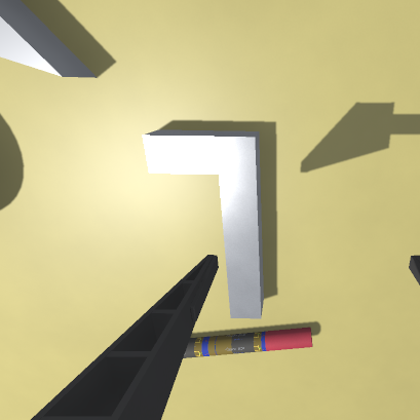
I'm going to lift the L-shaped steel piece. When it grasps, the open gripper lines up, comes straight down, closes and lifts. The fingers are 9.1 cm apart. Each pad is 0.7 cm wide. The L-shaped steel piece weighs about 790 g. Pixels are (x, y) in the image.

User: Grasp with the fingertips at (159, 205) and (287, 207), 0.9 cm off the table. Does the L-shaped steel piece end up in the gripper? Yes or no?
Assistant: Yes
